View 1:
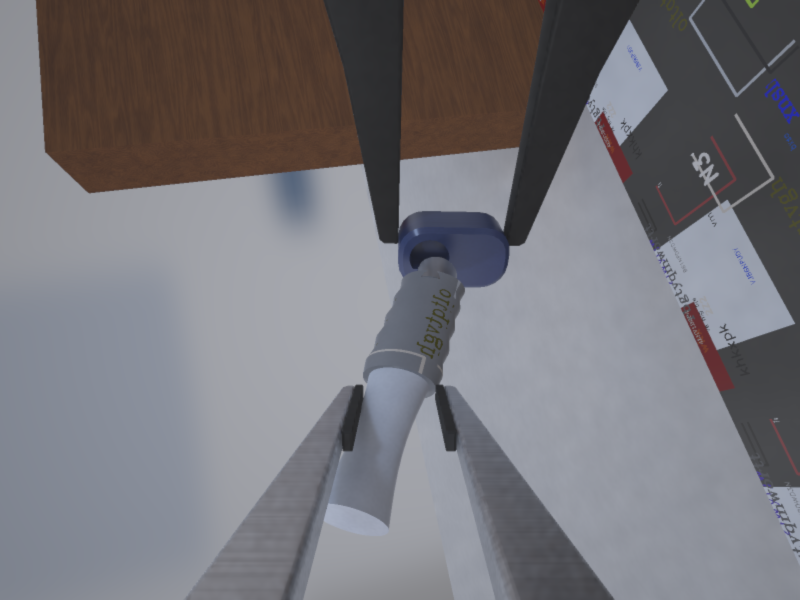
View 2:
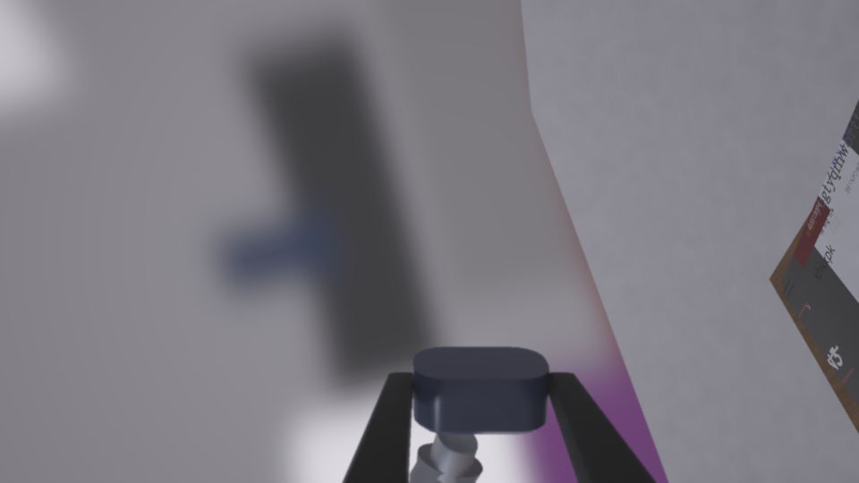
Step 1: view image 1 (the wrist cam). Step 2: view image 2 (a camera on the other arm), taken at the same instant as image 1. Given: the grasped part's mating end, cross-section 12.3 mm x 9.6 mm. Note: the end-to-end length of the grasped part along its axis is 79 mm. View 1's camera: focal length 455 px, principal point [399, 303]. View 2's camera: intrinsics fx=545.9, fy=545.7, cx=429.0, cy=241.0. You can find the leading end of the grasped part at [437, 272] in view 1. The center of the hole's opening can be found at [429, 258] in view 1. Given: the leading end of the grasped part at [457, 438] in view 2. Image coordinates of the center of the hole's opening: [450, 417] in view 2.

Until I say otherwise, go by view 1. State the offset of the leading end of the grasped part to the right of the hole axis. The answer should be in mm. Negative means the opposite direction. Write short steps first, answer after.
Tip at [437, 272], hole at [429, 258]
Gap along the axis ≈ 7.0 mm
Pushed straight in, it lands at [436, 262]
Its miss has a component of 6.1 px right
Scale that way ≈ 3.11 px/mm
Offset = 6.1 / 3.11 = 2.0 mm
Answer: 2.0

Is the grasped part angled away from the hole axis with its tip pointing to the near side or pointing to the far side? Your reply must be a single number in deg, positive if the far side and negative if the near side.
-5

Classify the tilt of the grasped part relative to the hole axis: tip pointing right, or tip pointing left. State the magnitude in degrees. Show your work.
Tip at [437, 272]
50 mm back along its center line: [394, 395]
If it were straight, that would be at [454, 379]
The difference has a component of 63.1 px left
At about 4.48 px/mm, that's 63.1 / 4.48 = 14.1 mm
Its rear end leans asin(14.1 / 50) = 16° that way, so its tip points right
Answer: right, 16°

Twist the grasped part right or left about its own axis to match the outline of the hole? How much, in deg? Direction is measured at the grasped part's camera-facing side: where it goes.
right, 3°

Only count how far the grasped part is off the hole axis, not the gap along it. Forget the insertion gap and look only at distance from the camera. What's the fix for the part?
Move it toward the camera.

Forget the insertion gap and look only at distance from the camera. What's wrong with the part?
Too far from the camera.
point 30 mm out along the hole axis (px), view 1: [435, 307]
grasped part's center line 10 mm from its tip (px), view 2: [448, 466]
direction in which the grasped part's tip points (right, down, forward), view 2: [0.26, -0.91, -0.32]
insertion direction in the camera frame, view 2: [0.00, -0.98, -0.19]
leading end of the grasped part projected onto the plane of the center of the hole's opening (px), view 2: [458, 414]
